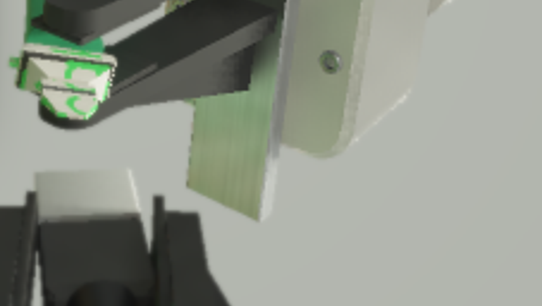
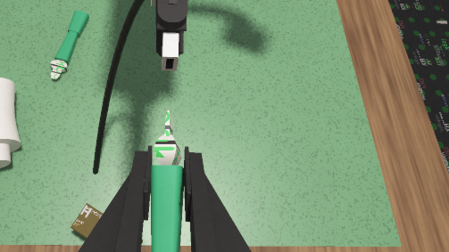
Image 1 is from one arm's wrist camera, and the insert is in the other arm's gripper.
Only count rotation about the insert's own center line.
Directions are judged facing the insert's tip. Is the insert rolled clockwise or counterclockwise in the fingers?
Clockwise
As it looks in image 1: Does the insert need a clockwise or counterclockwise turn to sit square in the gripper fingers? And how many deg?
Counterclockwise, 8°
